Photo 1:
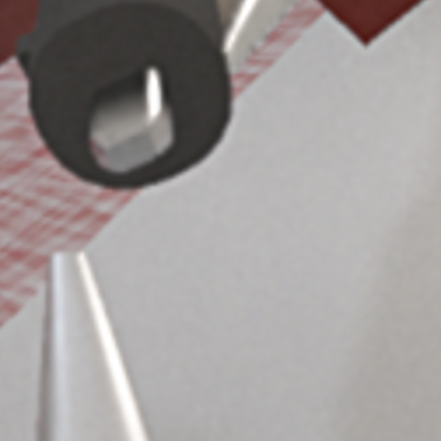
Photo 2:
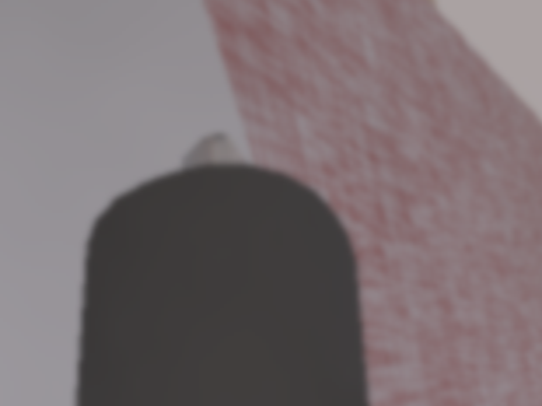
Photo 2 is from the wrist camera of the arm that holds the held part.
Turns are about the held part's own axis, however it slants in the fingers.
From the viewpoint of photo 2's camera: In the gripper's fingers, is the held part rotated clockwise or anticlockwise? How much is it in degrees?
anticlockwise, 22.0°
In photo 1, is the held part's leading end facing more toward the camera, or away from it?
toward
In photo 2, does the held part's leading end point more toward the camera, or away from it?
away
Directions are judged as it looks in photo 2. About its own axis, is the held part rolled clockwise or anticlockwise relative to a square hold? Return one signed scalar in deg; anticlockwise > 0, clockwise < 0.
22.0
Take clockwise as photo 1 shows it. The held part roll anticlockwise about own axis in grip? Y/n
no
